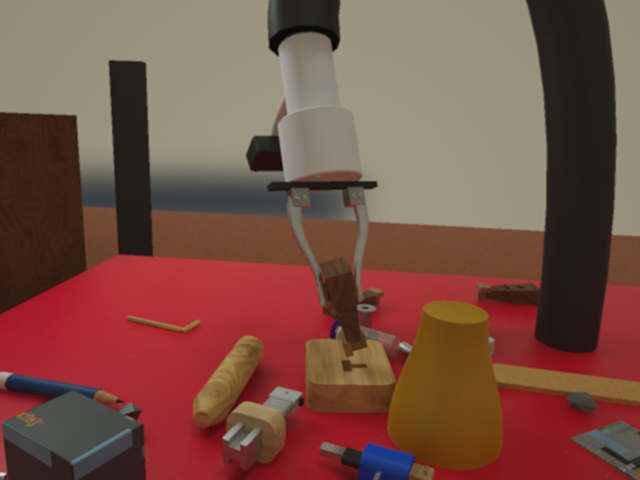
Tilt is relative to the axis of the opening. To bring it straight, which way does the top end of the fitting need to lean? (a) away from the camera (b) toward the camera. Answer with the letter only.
a
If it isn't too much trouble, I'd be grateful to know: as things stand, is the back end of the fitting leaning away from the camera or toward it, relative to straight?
Toward
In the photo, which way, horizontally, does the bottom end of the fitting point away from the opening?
Right
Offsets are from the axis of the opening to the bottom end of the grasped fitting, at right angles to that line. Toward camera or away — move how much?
4 mm toward the camera.
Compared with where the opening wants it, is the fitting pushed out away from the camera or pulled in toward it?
Pushed out
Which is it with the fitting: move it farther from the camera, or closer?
Move it closer to the camera, 4 mm.
